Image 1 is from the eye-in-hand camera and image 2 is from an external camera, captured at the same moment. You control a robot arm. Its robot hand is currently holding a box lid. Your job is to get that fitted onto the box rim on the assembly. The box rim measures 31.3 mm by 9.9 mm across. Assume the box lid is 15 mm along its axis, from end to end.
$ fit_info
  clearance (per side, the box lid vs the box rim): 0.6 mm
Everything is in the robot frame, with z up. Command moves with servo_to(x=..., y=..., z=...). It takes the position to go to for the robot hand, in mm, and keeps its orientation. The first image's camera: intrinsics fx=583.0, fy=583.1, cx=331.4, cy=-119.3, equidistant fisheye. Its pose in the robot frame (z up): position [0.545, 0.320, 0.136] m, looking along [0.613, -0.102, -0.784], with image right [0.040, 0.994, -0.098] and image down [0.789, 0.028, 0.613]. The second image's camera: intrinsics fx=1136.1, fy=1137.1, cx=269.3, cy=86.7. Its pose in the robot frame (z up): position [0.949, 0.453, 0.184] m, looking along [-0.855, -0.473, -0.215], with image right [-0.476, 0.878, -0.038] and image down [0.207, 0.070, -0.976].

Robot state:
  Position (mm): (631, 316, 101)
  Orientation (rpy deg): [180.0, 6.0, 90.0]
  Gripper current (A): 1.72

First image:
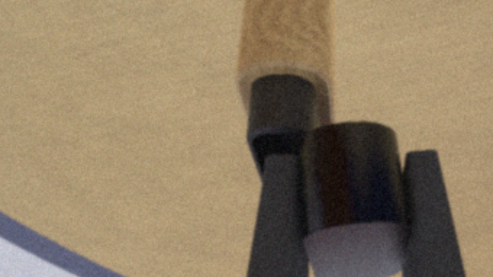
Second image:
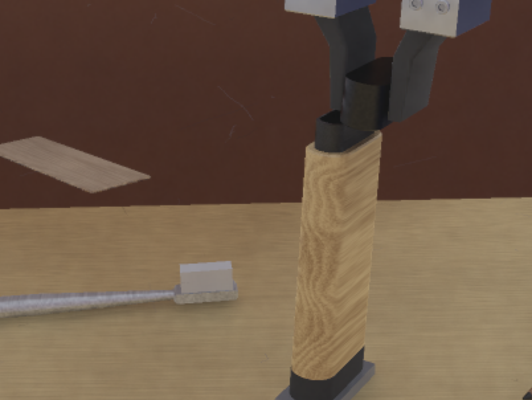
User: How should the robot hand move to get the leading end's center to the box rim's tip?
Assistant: servo_to(x=632, y=306, z=101)
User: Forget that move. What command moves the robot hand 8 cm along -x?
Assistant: servo_to(x=551, y=316, z=101)
